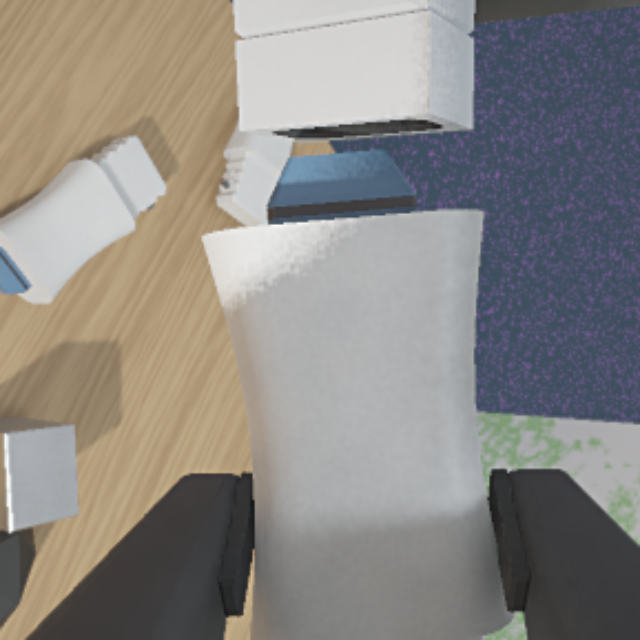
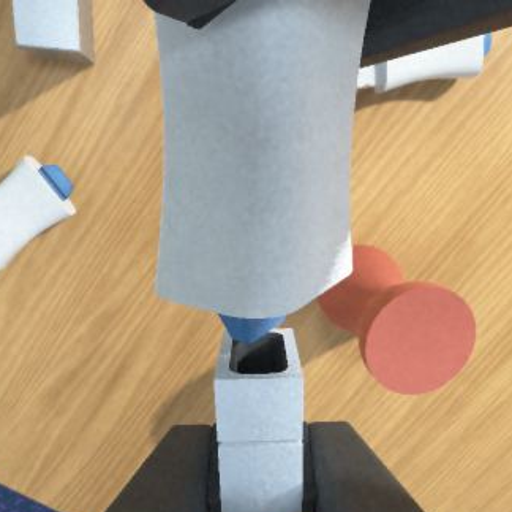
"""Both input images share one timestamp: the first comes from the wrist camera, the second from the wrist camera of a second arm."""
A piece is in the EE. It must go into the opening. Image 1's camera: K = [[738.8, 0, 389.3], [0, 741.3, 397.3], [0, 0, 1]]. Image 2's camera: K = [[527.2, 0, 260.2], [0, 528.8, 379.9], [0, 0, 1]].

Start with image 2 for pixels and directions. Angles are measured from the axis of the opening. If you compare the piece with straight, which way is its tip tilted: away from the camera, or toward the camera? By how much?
Away from the camera, 6.8 degrees
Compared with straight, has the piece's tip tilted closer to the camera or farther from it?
Farther from the camera.
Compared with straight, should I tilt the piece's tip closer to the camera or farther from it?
Closer to the camera.
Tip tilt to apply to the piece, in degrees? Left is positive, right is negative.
-2.7°
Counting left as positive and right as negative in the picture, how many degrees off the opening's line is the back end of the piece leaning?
-2.7°
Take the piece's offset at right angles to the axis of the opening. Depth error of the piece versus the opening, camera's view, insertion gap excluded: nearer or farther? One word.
farther
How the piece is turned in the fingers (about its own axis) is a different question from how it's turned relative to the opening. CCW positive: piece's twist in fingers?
-2.1°
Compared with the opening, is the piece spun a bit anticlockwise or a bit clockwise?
clockwise
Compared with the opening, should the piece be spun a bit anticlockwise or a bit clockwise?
anticlockwise
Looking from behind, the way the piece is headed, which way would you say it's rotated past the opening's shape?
Clockwise.
